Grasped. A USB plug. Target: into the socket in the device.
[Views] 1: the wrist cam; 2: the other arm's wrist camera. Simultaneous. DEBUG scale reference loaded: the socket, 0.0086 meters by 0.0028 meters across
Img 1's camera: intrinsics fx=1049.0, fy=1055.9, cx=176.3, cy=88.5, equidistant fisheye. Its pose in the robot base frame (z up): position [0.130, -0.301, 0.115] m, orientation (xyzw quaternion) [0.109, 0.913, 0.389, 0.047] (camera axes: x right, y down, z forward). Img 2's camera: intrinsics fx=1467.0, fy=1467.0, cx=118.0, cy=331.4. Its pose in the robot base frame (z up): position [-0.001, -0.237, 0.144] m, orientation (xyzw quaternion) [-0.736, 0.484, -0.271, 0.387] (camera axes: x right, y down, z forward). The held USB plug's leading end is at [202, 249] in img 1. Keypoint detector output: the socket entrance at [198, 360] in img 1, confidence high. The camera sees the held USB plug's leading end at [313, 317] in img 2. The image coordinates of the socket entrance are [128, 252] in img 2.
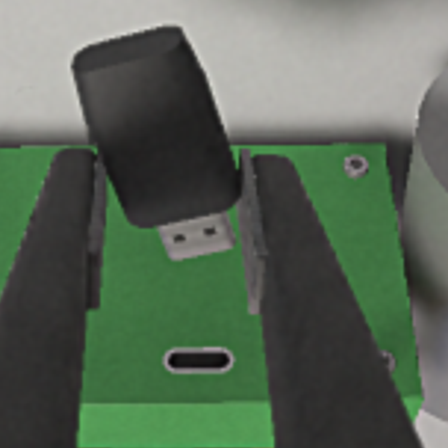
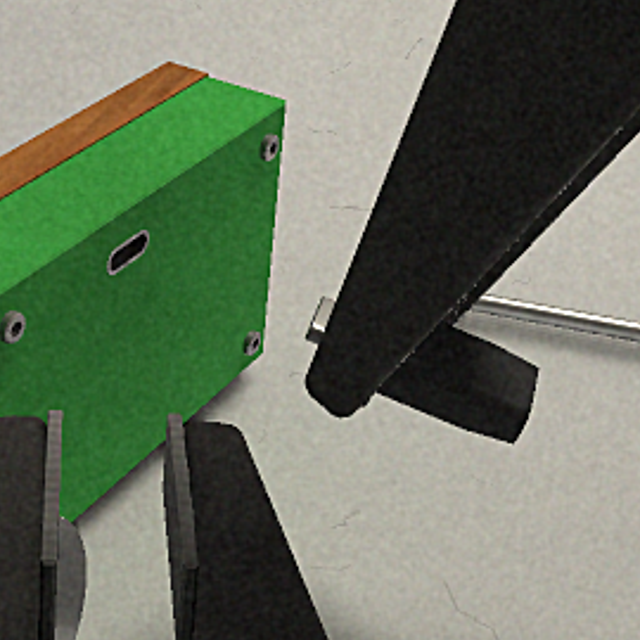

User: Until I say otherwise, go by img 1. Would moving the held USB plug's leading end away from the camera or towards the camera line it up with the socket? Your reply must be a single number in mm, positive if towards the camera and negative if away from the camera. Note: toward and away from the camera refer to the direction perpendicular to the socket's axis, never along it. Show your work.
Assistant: Img 1: leading end at [202, 249], socket at [198, 360]
Img 2: leading end at [313, 317], socket at [128, 252]
Let g be the gap along the axis, d the offset away from img 1's camera, and s the offset to the right in img 1
s ≈ 0.5 mm
In img 1 it looks 12.9 mm out along the axis: 0.49 g + 0.87 d = 12.9
In img 2 it looks 24.4 mm out along the axis: 0.88 g + 0.27 d - 0.4 s = 24.4
Solving: g = 28.3 mm, d = -1.1 mm
Final answer: -1.1
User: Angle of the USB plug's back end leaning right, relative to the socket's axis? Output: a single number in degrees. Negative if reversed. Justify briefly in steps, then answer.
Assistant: Leading end at [202, 249]
20 mm back along its center line: [150, 110]
If it were straight, that would be at [203, 135]
The difference has a component of 54.4 px left
At about 9.63 px/mm, that's 54.4 / 9.63 = 5.6 mm
Its back end leans asin(5.6 / 20) = 16° that way, so its leading end points right
Final answer: -16
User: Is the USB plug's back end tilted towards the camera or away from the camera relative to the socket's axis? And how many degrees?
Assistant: 14° away
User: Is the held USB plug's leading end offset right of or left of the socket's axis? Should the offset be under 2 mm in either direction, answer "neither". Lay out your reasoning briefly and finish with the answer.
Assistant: Leading end at [202, 249], socket at [198, 360]
Gap along the axis ≈ 28.4 mm
Pushed straight in, it lands at [202, 366]
Its miss has a component of 3.5 px right
Scale that way ≈ 7.22 px/mm
Offset = 3.5 / 7.22 = 0.5 mm
Final answer: neither
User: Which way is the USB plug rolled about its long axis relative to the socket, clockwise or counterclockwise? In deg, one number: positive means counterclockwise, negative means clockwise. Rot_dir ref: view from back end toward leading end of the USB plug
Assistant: 0
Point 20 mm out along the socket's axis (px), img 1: [198, 281]
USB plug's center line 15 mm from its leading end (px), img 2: [426, 364]
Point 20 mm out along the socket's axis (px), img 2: [256, 300]
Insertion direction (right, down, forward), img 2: [-0.82, -0.34, 0.47]
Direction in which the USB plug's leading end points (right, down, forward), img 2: [-0.91, -0.39, 0.11]
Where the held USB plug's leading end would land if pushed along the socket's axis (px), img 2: [126, 246]
